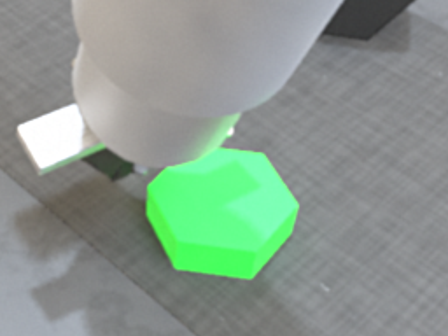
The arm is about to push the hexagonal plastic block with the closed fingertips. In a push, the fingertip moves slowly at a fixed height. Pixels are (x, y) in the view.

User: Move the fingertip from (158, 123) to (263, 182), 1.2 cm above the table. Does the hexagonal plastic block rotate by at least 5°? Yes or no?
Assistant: Yes
